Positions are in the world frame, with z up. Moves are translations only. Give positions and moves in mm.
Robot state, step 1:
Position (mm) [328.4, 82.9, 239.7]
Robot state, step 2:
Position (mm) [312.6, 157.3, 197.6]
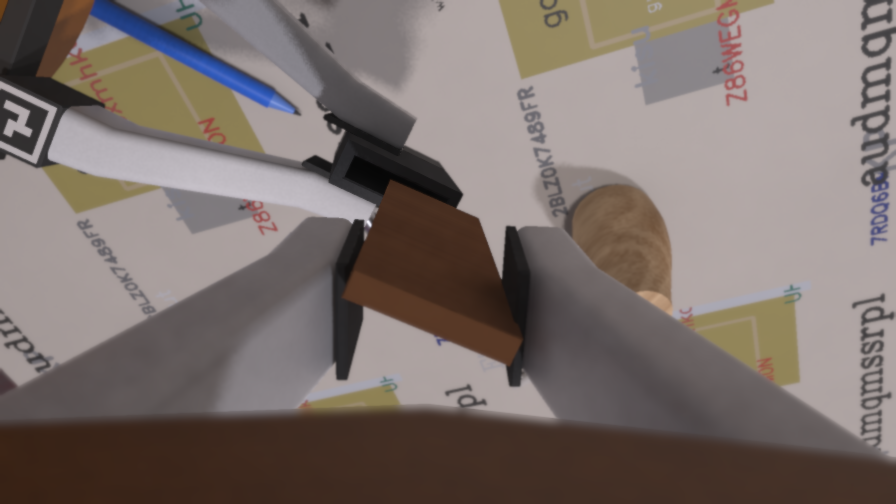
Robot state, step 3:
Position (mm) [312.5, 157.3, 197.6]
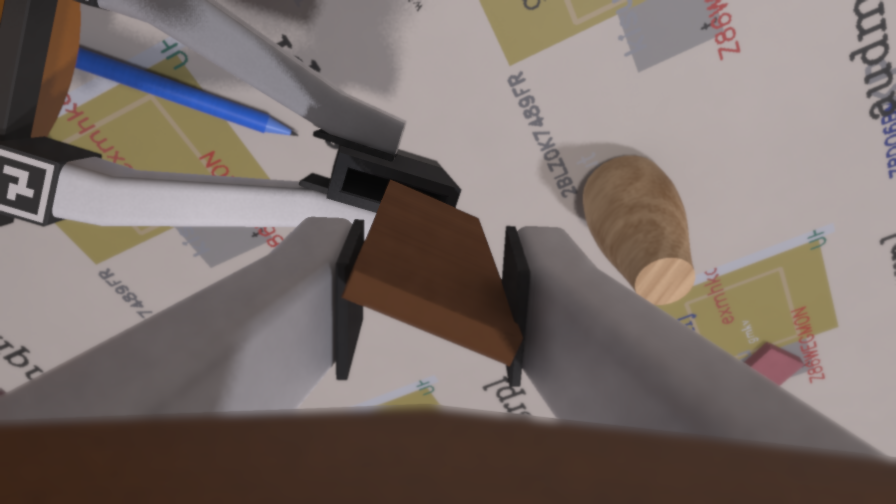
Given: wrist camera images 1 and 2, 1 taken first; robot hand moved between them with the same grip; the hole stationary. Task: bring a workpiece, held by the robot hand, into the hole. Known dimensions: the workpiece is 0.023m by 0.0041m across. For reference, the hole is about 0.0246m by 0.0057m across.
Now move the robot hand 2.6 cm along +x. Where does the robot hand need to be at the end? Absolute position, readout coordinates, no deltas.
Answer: [338.5, 157.3, 197.6]

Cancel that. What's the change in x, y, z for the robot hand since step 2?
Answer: [-0.1, 0.0, 0.0]
